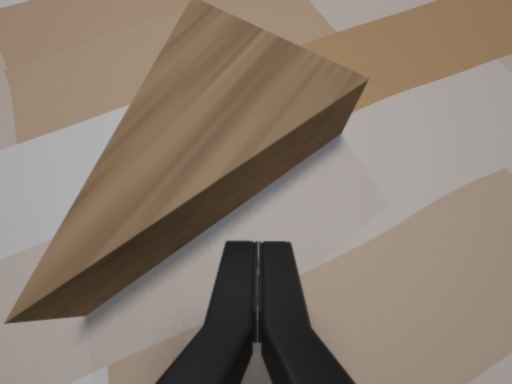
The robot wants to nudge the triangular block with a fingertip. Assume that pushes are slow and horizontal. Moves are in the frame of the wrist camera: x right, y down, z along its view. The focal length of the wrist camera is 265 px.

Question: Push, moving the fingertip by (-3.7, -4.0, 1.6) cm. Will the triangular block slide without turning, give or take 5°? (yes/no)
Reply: no

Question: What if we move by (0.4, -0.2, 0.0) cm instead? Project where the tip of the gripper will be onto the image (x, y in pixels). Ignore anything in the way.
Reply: (270, 252)

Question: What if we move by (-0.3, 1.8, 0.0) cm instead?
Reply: (248, 310)
